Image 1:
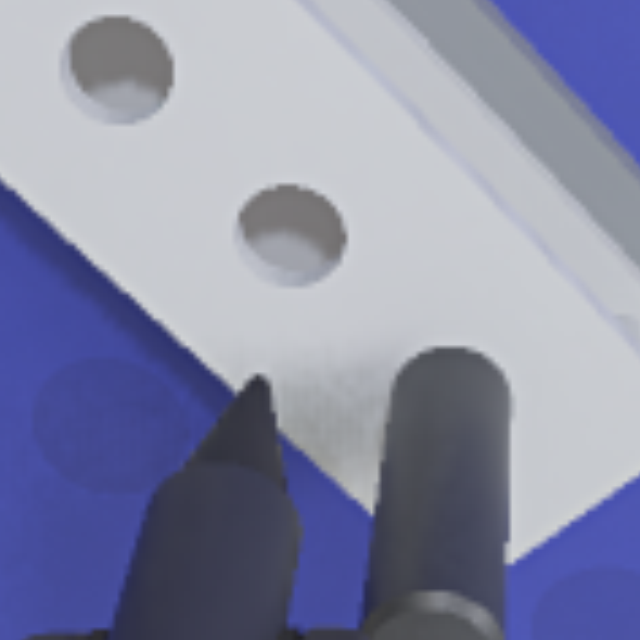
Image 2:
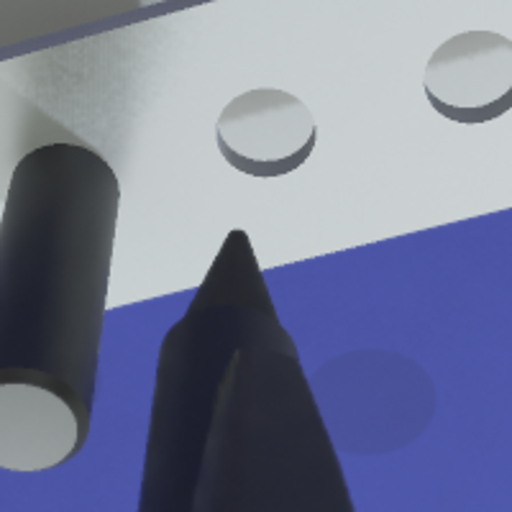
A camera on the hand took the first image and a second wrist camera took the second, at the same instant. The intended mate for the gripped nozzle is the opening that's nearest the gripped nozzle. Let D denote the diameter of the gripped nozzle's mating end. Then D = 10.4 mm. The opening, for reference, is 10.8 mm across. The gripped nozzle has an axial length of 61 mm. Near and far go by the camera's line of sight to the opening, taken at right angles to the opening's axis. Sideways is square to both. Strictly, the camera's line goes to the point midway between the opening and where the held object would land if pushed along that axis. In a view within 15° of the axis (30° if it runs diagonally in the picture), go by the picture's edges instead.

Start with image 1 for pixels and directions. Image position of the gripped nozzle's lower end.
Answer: [258, 385]
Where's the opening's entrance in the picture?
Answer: [289, 237]
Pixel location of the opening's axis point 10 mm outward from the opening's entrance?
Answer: [275, 283]
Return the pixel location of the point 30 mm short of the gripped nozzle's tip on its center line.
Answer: [202, 614]
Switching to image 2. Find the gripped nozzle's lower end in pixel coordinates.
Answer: [237, 238]
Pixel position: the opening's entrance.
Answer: [266, 133]
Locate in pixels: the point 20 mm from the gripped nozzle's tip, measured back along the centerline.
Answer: [228, 362]
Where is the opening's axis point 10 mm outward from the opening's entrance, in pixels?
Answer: [266, 181]
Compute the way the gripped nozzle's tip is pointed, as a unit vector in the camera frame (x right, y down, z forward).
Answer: [0.01, -0.59, 0.81]
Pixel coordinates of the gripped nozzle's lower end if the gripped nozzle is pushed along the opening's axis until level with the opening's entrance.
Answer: [239, 123]
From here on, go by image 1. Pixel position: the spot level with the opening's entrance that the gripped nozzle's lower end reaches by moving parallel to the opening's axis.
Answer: [292, 266]
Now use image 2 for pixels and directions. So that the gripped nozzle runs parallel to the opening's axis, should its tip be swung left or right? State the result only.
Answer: left
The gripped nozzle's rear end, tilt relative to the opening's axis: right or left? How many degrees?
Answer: left, 2°
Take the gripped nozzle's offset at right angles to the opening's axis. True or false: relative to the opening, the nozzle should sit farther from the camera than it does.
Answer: True
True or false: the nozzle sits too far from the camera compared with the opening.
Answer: False
